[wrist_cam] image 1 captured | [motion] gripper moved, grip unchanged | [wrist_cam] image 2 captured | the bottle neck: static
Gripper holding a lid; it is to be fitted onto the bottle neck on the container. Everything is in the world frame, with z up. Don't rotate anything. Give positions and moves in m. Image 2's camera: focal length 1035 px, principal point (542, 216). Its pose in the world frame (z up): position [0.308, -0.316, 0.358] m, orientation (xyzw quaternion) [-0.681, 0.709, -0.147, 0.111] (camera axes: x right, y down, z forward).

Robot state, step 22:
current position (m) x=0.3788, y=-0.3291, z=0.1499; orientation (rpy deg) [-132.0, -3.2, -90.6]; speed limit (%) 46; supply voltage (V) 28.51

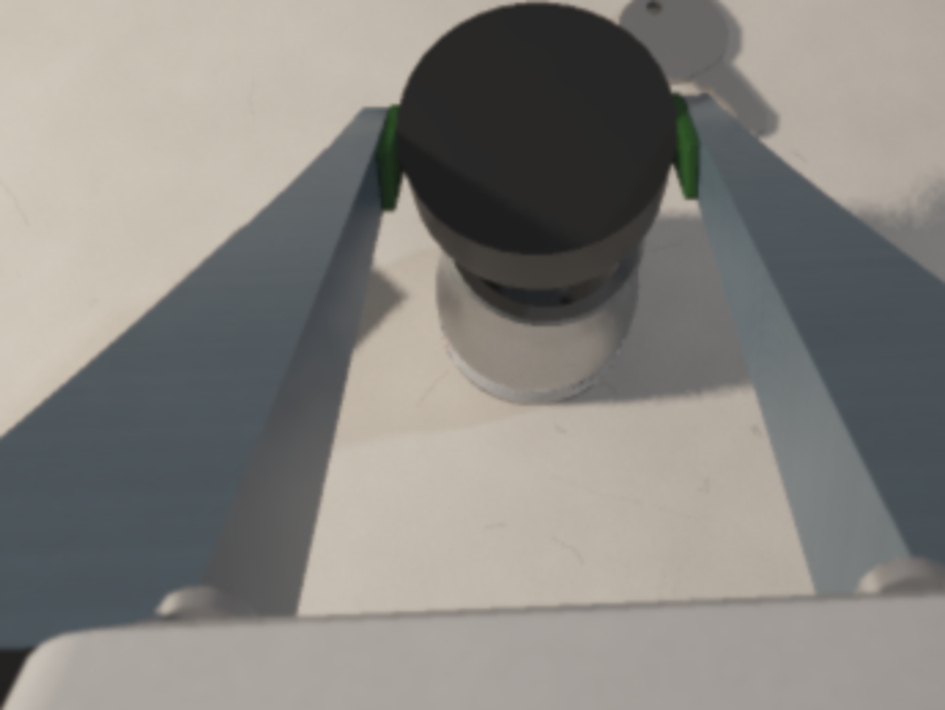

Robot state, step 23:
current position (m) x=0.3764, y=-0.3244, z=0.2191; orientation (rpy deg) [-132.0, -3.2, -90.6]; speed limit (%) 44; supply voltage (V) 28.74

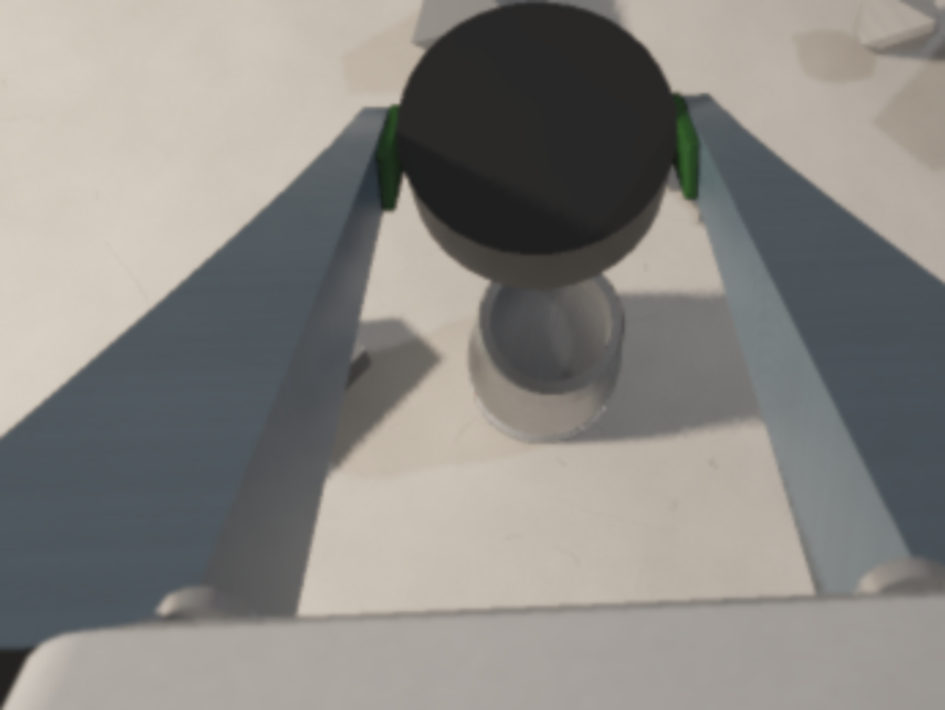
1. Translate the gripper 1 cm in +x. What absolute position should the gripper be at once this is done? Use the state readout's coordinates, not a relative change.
x=0.3864, y=-0.3244, z=0.2191
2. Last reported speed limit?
44%
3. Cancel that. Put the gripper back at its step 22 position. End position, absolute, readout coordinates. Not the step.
x=0.3788, y=-0.3291, z=0.1499
